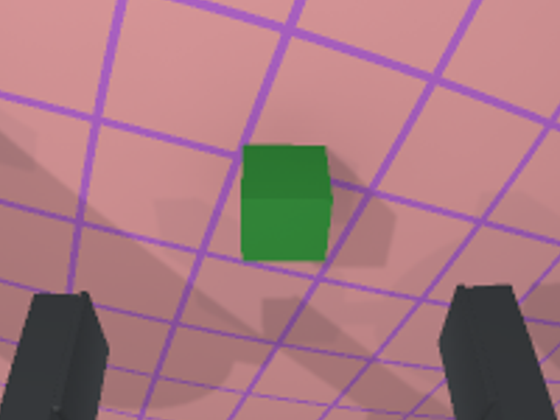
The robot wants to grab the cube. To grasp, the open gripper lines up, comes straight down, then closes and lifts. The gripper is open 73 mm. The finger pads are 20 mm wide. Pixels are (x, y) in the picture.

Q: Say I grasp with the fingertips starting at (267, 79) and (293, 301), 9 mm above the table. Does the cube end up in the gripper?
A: Yes.
